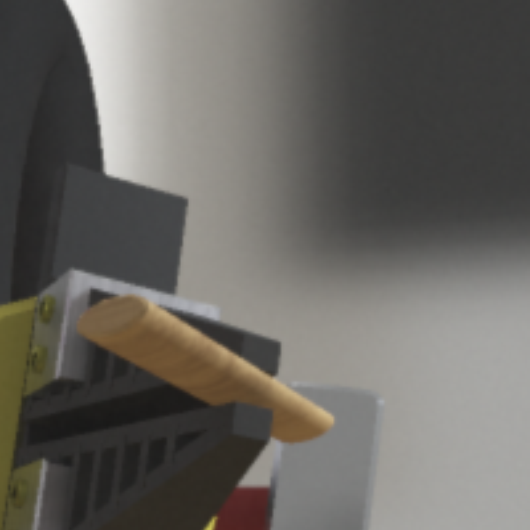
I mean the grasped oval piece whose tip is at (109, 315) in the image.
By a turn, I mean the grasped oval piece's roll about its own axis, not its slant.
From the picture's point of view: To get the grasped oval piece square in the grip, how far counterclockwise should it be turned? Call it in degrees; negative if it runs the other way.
-13.2
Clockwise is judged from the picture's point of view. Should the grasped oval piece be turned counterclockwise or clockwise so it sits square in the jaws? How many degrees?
Clockwise, 13.2°
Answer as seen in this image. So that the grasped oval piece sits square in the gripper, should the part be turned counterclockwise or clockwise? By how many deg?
Clockwise, 13.2°
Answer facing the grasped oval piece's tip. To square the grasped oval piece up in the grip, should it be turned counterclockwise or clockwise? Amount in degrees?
Clockwise, 13.2°
